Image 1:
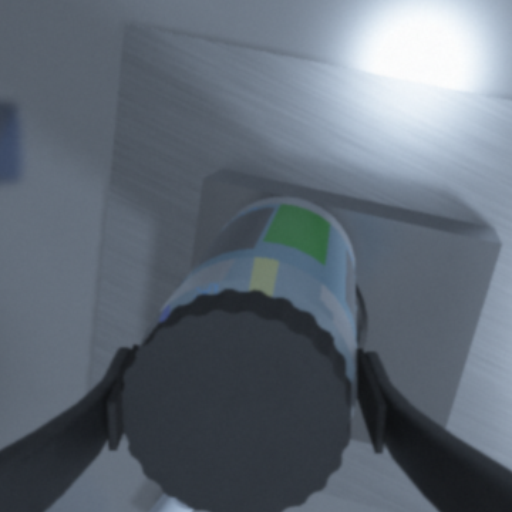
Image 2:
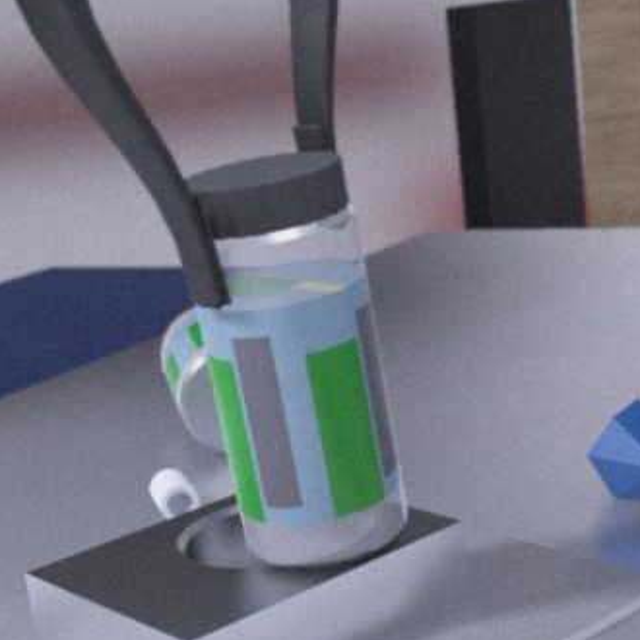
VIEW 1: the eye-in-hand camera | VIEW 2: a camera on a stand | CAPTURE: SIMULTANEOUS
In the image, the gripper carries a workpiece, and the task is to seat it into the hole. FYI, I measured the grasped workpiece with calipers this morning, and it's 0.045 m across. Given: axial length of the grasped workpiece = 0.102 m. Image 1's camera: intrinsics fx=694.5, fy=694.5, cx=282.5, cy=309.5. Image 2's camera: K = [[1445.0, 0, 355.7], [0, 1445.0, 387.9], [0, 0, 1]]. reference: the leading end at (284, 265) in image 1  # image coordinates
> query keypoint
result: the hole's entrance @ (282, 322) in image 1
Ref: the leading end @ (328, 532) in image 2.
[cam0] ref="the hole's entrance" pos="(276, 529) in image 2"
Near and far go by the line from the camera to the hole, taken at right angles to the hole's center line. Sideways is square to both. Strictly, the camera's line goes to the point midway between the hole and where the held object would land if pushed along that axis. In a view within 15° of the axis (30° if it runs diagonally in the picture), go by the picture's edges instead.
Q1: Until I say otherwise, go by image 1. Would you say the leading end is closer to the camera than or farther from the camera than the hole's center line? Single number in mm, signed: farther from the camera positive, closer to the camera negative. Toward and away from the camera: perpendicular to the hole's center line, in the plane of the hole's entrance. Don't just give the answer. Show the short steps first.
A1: Image 1: leading end at (284, 265), hole at (282, 322)
Image 2: leading end at (328, 532), hole at (276, 529)
Let g be the gap along the axis, d the offset away from image 1's camera, and s the offset to the right in image 1
s ≈ -8.9 mm
In image 1 it looks -16.3 mm out along the axis: 0.39 g + 0.92 d + 0.05 s = -16.3
In image 2 it looks -2.9 mm out along the axis: 0.94 g + 0.33 d - 0.11 s = -2.9
Solving: g = 2.3 mm, d = -18.2 mm
=> -18.2
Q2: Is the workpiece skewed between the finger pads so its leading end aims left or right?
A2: right
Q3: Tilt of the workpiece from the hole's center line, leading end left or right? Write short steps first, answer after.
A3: Leading end at (284, 265)
50 mm back along its center line: (266, 320)
If it were straight, that would be at (248, 318)
The difference has a component of 16.3 px right
At about 3.98 px/mm, that's 16.3 / 3.98 = 4.1 mm
Its back end leans asin(4.1 / 50) = 5° that way, so its leading end points left
=> left
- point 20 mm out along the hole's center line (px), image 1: (270, 345)
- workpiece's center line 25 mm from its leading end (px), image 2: (312, 449)
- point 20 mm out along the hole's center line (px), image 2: (267, 463)
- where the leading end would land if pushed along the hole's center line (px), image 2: (329, 540)
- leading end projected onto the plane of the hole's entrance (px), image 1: (285, 263)
